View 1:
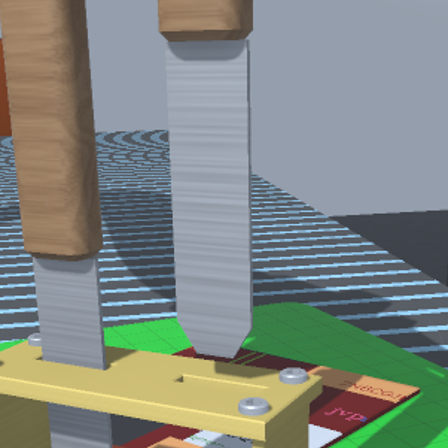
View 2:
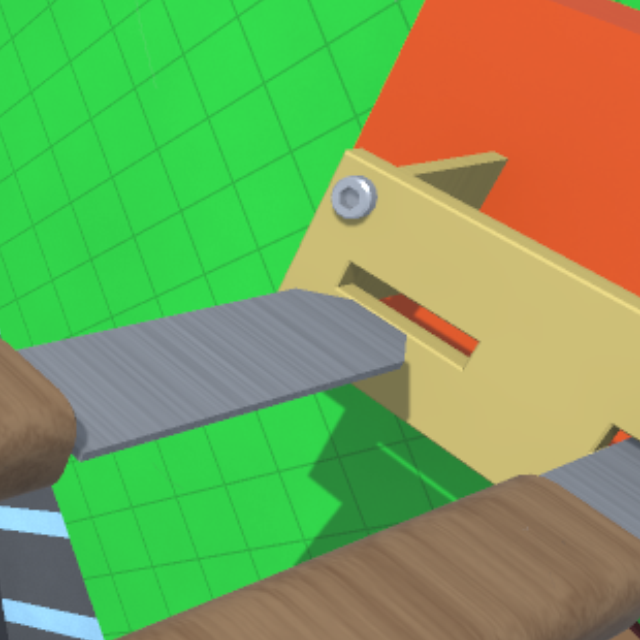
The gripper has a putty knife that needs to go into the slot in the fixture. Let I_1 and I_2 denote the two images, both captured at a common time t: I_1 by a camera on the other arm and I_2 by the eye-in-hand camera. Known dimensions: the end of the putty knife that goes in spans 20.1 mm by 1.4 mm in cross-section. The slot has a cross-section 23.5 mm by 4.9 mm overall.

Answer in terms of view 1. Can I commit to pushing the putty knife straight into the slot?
Yes. It's lined up and straight, so push it straight in.
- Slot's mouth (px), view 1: (219,383)
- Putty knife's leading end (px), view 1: (215,355)
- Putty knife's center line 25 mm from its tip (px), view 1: (212,253)
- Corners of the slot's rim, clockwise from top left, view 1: (173,380), (183,374), (266,387), (257,393)
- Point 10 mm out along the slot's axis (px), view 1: (218,345)
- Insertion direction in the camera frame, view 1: [0.02, 0.94, 0.35]
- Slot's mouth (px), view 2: (403,313)
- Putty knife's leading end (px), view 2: (378,318)
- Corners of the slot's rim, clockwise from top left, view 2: (348,262), (477,342), (461,368), (335,287)
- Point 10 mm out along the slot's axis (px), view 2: (364,323)
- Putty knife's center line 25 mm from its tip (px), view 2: (271,345)
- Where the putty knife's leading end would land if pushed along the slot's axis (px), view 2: (407,311)
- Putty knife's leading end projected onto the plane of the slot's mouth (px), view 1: (216,384)
